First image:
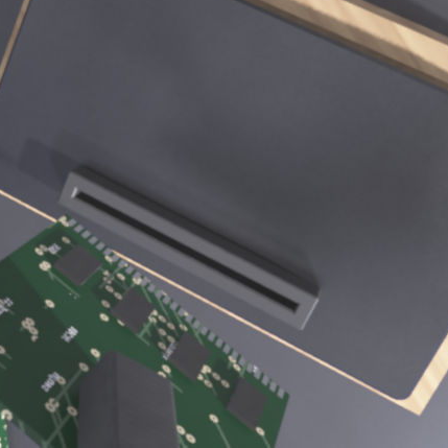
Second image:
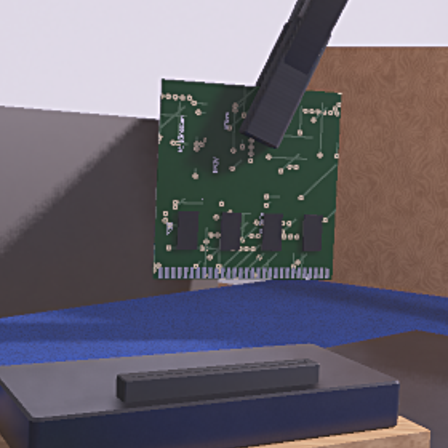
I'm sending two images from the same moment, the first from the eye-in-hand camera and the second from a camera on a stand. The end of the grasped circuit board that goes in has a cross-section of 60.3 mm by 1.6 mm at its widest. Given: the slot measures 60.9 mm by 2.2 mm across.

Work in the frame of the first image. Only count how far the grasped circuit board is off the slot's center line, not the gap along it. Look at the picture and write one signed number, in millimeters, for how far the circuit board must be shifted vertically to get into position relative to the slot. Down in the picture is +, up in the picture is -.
-3 mm
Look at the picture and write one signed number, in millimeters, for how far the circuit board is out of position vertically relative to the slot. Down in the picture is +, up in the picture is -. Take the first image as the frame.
+3 mm
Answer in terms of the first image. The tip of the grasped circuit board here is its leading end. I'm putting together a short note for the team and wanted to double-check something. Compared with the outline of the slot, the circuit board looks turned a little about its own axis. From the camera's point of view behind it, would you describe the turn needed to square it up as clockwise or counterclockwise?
Counterclockwise
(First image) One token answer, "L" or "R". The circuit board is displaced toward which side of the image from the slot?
R
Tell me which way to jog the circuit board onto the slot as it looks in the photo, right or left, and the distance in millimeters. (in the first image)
Left, 6 millimeters
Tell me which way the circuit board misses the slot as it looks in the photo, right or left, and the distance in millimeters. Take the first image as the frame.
Right, 6 millimeters
